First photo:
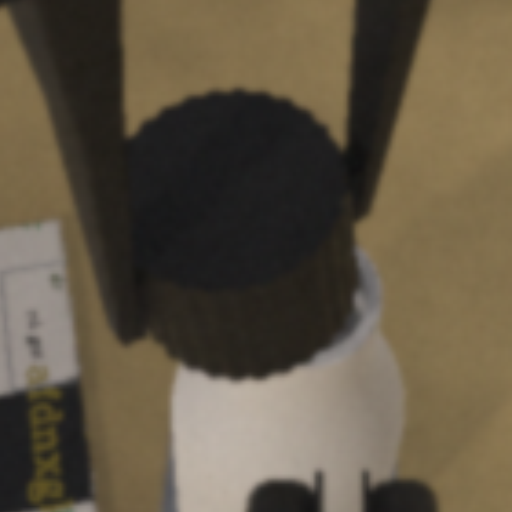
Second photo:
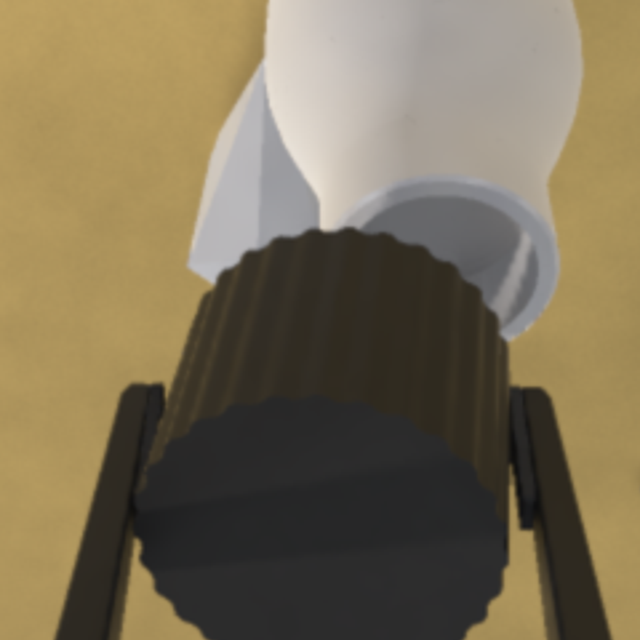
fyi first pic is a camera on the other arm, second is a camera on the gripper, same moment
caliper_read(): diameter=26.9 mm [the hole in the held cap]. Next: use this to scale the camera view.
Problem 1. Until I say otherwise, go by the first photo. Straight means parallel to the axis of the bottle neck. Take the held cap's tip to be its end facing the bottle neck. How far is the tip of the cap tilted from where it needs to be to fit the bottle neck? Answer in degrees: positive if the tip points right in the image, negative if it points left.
+8.0°

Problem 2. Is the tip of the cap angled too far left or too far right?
Too far right

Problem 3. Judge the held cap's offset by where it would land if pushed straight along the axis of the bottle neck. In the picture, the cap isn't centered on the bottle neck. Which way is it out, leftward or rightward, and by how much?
Leftward, 7.8 mm

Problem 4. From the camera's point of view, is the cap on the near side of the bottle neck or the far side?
The near side.
